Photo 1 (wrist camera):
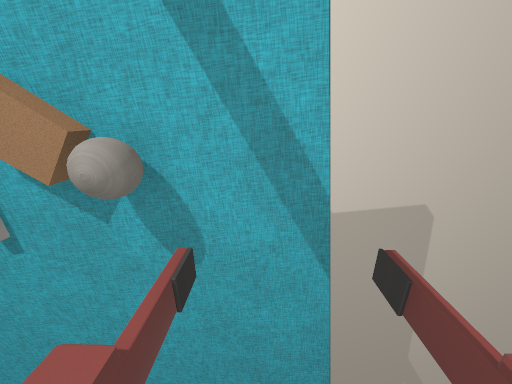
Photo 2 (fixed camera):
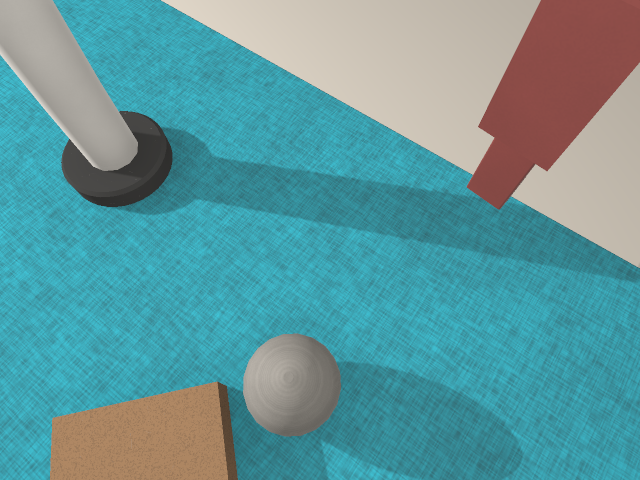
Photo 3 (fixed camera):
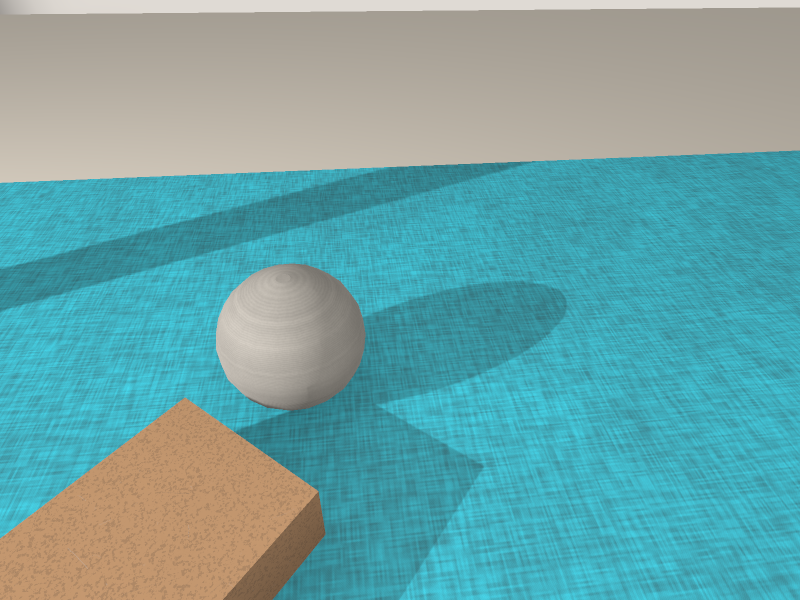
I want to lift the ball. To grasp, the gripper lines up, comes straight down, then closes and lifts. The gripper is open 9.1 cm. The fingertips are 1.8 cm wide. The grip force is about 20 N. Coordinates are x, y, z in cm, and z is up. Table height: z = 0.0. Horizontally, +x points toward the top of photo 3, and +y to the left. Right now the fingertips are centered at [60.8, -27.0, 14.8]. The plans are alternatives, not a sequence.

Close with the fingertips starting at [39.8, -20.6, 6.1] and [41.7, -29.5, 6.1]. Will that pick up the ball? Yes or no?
No

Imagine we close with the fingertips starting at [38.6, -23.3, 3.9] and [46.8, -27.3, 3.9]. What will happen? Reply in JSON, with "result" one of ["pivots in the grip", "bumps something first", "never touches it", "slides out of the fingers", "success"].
{"result": "success"}

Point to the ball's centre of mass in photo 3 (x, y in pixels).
[292, 336]

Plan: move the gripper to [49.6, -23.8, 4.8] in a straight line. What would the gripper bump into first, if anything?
The ball
